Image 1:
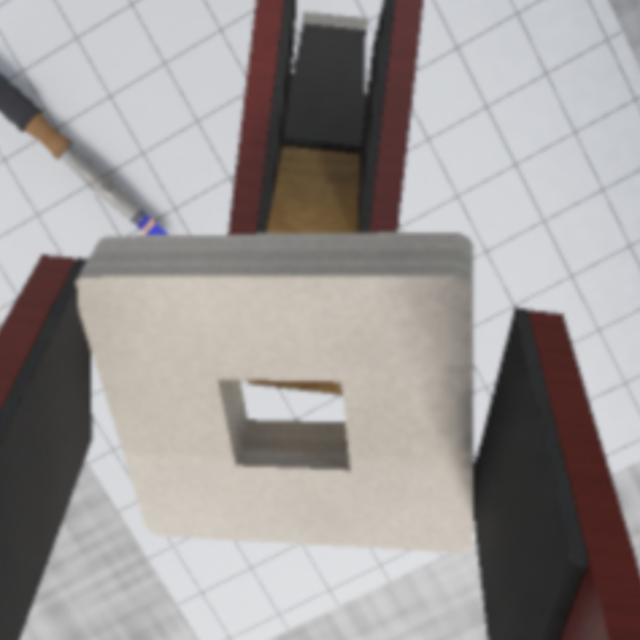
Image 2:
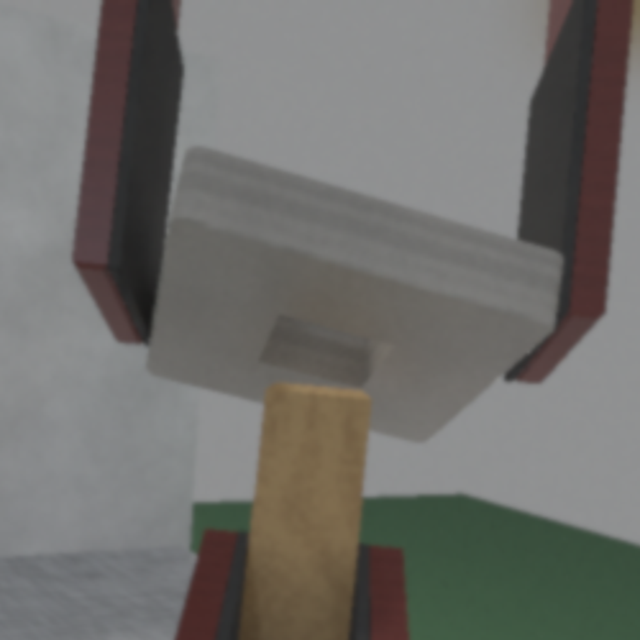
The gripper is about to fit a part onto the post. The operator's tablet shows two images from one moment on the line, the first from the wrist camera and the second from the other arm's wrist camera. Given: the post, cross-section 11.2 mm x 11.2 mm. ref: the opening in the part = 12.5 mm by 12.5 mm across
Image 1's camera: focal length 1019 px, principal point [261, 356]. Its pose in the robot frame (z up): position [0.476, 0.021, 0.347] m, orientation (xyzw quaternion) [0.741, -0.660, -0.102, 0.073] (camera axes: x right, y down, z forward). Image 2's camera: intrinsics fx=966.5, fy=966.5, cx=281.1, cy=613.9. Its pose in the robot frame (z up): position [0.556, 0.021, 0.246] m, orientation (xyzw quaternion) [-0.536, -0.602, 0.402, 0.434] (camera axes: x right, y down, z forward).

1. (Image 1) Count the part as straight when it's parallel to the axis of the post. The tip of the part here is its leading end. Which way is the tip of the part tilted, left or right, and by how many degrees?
Right, 5 degrees
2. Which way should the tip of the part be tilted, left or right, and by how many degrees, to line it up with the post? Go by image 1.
Left, 5 degrees
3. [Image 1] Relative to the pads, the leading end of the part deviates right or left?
Right
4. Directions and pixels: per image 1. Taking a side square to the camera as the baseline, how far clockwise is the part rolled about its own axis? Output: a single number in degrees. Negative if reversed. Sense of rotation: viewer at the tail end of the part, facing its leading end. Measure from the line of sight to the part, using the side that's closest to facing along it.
-16
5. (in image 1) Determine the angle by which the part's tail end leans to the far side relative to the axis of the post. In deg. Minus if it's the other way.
7
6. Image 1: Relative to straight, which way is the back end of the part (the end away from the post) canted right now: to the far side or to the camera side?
Far side
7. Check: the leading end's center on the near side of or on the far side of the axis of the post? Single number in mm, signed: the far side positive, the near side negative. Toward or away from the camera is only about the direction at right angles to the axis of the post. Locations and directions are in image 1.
-0.3
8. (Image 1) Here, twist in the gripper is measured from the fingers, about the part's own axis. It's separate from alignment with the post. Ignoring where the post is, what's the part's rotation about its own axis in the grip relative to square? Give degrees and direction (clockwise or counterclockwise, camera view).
11° counterclockwise
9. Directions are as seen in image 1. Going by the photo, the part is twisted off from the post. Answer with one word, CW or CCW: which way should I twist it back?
CW
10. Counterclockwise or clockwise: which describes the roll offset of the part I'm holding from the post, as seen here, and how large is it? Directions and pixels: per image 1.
Counterclockwise, 11°.
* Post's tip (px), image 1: [298, 356]
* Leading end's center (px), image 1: [296, 378]
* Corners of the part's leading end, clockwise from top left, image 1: [92, 234], [474, 230], [473, 503], [163, 489]
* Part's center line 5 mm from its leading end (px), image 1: [289, 410]
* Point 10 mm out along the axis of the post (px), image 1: [293, 409]
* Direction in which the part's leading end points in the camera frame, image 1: [0.18, -0.64, 0.74]
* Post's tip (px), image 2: [318, 397]
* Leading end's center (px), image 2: [322, 353]
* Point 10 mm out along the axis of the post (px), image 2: [327, 308]
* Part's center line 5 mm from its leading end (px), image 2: [330, 312]
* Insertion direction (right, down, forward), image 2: [-0.10, 0.99, -0.04]
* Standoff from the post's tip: 4.8 mm
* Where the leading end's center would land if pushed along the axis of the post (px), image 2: [318, 397]
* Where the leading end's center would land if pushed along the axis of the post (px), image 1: [299, 353]
